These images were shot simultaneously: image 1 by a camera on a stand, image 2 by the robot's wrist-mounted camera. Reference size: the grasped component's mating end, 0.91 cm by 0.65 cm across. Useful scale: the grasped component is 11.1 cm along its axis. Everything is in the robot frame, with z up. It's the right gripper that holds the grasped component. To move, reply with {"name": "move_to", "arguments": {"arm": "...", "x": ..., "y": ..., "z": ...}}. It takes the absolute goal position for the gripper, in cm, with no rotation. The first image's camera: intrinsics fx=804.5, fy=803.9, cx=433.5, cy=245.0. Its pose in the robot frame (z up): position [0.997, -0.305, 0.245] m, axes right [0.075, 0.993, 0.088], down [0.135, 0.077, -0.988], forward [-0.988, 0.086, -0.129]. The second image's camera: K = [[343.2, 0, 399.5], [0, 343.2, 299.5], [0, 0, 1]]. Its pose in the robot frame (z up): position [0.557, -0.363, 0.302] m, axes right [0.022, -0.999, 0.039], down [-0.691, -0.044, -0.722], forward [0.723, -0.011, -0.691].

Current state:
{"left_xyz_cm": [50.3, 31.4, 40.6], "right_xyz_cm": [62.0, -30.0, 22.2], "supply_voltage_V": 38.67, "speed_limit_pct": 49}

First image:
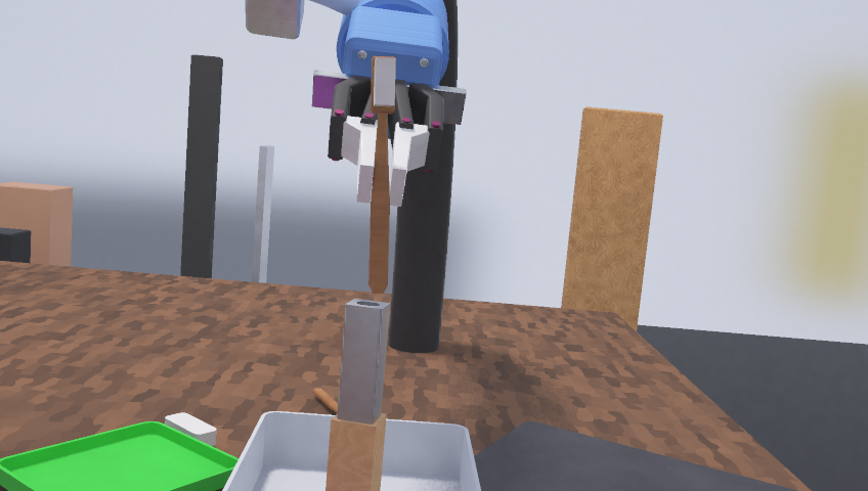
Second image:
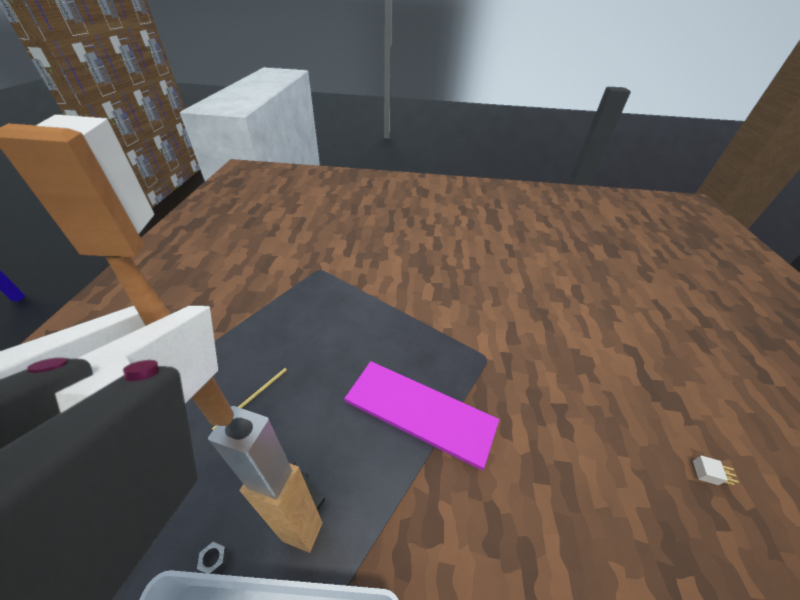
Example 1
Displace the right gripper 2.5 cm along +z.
{"name": "move_to", "arguments": {"arm": "right", "x": 62.0, "y": -30.0, "z": 24.7}}
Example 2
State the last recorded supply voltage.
38.67 V
